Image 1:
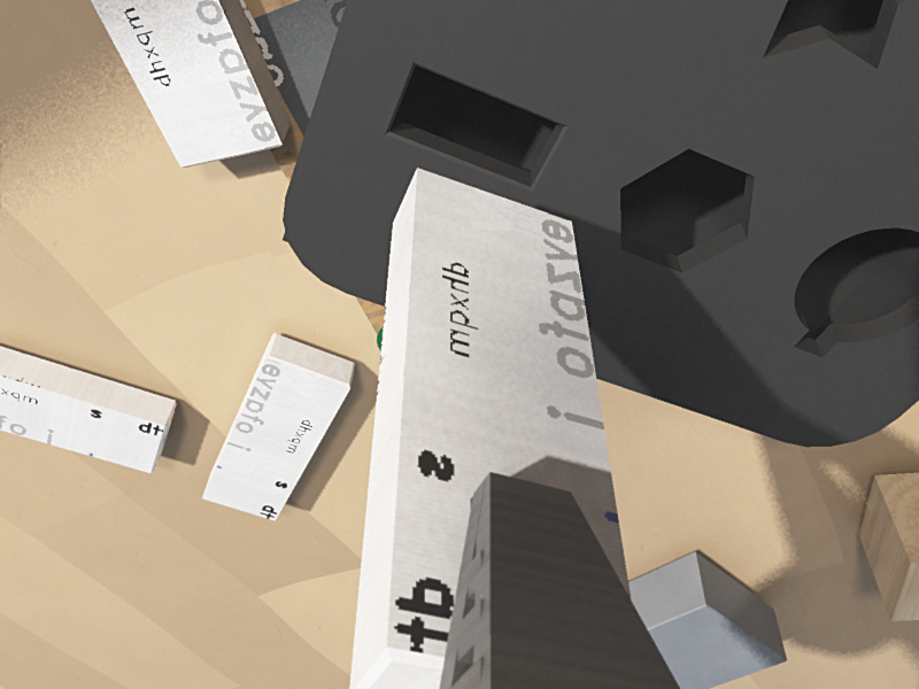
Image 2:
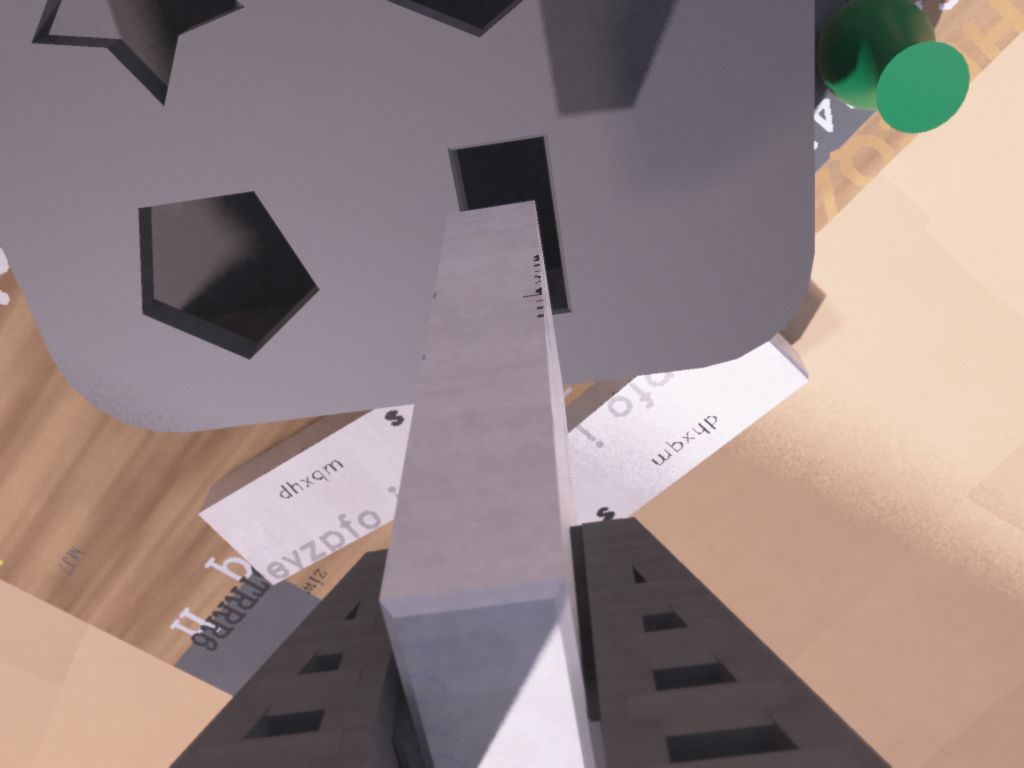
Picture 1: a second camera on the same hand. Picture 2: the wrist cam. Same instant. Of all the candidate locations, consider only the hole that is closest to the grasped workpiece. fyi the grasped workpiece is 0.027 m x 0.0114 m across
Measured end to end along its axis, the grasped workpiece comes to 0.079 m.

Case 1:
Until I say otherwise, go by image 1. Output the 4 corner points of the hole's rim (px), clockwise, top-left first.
(415, 66), (564, 127), (531, 188), (389, 133)

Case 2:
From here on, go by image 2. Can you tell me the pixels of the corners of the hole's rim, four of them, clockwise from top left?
(451, 151), (543, 137), (568, 309), (484, 320)

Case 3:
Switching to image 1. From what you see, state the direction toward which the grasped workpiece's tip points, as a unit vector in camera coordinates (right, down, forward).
[0.00, -0.71, 0.71]

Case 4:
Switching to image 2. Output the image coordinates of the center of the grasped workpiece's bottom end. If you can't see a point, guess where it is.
(507, 299)

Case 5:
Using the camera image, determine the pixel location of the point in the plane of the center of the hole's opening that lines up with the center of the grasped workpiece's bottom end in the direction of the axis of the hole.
(511, 221)

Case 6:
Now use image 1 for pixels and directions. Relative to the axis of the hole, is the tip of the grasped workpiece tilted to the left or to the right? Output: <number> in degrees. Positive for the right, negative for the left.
-3

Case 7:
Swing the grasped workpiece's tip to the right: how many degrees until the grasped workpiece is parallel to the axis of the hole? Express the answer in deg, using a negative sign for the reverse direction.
3

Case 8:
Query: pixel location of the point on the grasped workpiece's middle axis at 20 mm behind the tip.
(484, 300)

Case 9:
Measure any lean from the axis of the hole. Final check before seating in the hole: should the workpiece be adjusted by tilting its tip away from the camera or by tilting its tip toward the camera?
It should be adjusted by tilting its tip 3° away from the camera.

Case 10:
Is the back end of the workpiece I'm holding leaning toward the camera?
No.

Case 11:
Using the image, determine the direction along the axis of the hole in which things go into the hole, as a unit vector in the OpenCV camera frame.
[0.04, -0.67, 0.74]

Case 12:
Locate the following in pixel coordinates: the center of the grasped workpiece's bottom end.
(482, 219)

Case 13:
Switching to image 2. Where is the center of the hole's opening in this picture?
(512, 233)

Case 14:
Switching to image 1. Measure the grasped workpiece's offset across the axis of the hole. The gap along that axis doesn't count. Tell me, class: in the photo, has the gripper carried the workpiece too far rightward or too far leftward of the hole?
It has carried it too far rightward.

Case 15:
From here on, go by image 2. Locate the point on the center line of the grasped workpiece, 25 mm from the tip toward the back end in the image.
(507, 383)

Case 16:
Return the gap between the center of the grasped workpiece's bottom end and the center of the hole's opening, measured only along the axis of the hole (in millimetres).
28.7

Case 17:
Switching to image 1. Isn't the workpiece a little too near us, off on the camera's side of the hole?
No

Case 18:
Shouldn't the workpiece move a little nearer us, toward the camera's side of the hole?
Yes

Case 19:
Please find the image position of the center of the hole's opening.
(476, 130)

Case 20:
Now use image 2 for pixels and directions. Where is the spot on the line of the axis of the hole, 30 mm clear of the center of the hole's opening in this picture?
(508, 317)

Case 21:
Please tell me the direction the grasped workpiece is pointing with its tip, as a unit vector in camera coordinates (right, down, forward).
[0.00, -0.46, 0.89]

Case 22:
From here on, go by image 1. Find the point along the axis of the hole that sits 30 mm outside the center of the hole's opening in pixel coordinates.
(470, 218)

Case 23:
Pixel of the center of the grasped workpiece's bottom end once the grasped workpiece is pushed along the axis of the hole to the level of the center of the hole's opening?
(485, 135)
